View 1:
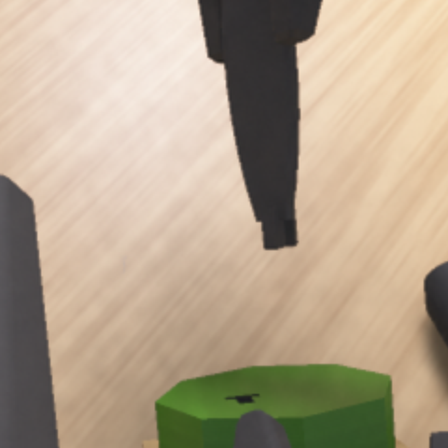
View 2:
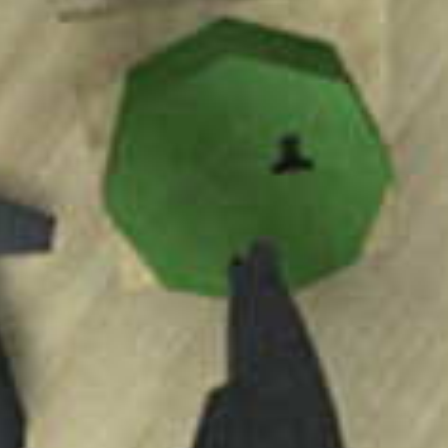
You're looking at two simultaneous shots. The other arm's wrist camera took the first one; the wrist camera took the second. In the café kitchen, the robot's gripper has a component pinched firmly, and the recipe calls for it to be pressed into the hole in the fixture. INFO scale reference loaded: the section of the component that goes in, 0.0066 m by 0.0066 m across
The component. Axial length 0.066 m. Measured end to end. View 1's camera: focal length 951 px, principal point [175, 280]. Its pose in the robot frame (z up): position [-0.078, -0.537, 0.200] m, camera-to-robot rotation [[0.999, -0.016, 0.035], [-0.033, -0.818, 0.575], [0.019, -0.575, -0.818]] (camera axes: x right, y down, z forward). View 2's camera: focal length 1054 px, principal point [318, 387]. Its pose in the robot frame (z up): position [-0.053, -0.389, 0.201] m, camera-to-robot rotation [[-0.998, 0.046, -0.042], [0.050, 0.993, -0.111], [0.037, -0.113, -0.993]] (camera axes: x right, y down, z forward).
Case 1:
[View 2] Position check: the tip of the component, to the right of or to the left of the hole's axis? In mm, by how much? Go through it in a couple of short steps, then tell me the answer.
Leading end at [255, 254], hole at [290, 154]
Gap along the axis ≈ 29.7 mm
Pushed straight in, it lands at [238, 150]
Its miss has a component of 50.8 px to the left
Scale that way ≈ 6.01 px/mm
Offset = 50.8 / 6.01 = 8.5 mm
Answer: 8.5 mm left

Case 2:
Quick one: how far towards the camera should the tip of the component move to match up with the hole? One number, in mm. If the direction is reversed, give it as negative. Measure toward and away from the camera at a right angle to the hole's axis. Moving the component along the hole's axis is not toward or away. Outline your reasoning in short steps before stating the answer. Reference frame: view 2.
View 2: leading end at [255, 254], hole at [290, 154]
View 1: leading end at [276, 248], hole at [244, 399]
Let g be the gap along the axis, d the offset away from view 2's camera, and s the offset to the right in view 2
s ≈ -8.5 mm
In view 2 it looks 12.6 mm out along the axis: 0.51 g + 0.86 d + 0.04 s = 12.6
In view 1 it looks 28.8 mm out along the axis: 0.97 g + 0.23 d - 0.05 s = 28.8
Solving: g = 29.9 mm, d = -2.7 mm
Answer: -2.7

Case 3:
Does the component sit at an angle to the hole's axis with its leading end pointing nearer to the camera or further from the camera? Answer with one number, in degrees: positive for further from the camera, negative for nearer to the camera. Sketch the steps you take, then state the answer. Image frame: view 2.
Leading end at [255, 254]
30 mm back along its center line: [280, 393]
If it were straight, that would be at [278, 393]
The difference has a component of 0.3 px further from the camera
At about 5.88 px/mm, that's 0.3 / 5.88 = 0.1 mm
Its tail end leans asin(0.1 / 30) = 0° that way
Answer: 0

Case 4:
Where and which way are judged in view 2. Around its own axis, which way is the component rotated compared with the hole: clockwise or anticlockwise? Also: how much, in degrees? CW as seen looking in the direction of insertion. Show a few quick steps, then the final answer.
Across its leading end, its midline runs from [237, 247] to [273, 261]
Matched to the hole, that would run from [235, 257] to [275, 251]
So it's rolled about 34° clockwise
Answer: 34 degrees clockwise
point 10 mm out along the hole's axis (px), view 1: [240, 350]
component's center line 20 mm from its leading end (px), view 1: [267, 146]
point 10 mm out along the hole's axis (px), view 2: [298, 185]
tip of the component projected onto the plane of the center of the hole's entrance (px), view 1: [288, 396]
